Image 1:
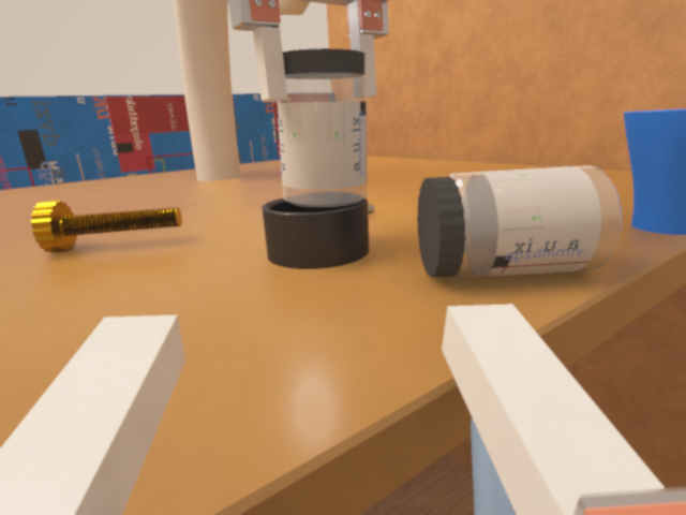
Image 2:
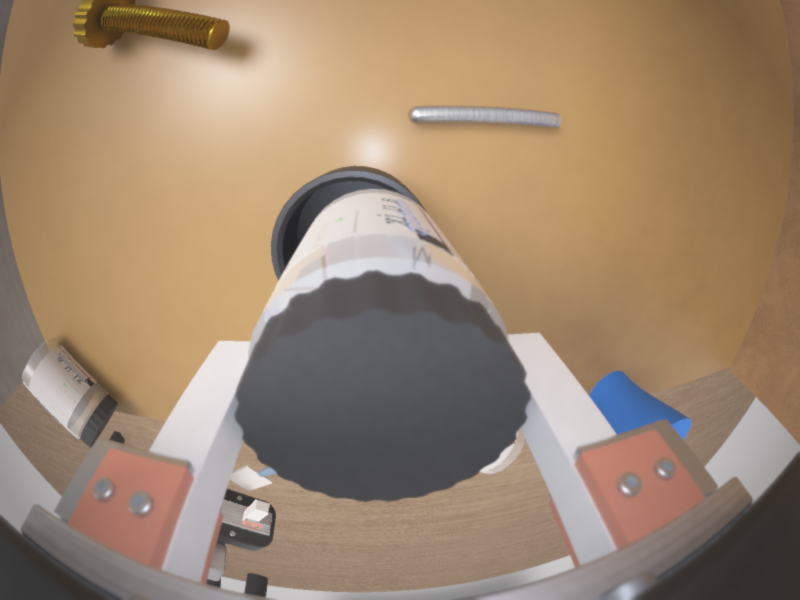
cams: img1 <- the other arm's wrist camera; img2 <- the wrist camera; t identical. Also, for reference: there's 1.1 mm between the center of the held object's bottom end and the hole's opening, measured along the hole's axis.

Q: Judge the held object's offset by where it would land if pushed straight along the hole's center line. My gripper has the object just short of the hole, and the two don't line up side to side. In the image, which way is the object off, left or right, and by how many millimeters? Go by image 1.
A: Right, 7.2 mm
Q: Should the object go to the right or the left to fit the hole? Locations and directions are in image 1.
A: It should go to the left.
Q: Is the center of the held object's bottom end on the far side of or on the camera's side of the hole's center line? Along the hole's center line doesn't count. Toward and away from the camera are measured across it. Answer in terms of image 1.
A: far side
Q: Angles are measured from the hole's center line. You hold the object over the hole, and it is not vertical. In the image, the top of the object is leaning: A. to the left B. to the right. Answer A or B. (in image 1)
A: B
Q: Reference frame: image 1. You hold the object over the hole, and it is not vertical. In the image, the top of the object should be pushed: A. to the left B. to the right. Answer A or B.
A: A
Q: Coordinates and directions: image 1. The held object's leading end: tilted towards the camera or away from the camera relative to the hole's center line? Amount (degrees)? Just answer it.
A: 1° away
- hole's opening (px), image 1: (314, 202)
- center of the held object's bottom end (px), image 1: (325, 198)
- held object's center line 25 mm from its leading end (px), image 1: (324, 160)
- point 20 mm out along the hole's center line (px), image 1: (312, 171)
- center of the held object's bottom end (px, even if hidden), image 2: (373, 256)
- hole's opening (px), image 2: (352, 255)
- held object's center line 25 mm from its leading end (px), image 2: (374, 283)
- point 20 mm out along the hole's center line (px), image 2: (349, 273)
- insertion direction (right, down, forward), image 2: [-0.08, -0.45, 0.89]
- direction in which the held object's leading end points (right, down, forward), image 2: [-0.10, -0.48, 0.87]
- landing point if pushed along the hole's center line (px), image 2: (373, 255)
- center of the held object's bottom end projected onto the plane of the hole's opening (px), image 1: (325, 200)
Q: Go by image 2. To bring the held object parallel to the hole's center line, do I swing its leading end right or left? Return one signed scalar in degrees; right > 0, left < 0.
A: 1
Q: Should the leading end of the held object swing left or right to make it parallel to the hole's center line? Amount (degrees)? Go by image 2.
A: 1° right
